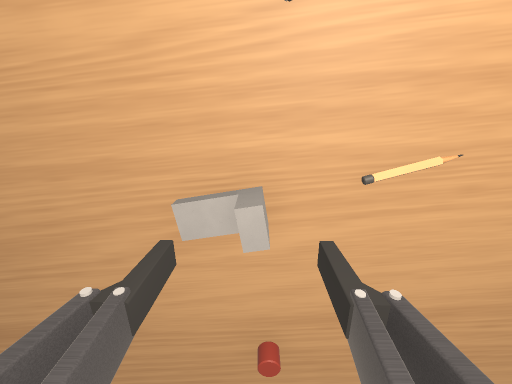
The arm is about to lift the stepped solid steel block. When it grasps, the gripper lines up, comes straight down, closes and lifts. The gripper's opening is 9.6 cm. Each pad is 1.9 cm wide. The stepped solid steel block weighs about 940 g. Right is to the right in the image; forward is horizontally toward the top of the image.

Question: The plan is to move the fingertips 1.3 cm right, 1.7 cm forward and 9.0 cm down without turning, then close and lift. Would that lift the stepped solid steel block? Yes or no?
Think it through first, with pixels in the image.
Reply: Open fingertips: (217, 189) and (311, 189)
Their height above the table: 1.9 cm
Way in: clear.
The fingers overlap it by 3.9 cm from their tips.
Width at the pads: 2.4 cm
Once gripped, the pads press on it head-on.
Weight: about 940 g
Center of mass: (232, 216), 3.3 cm horizontally from the middle of where it's gripped
The pads can hold that.
Answer: Yes
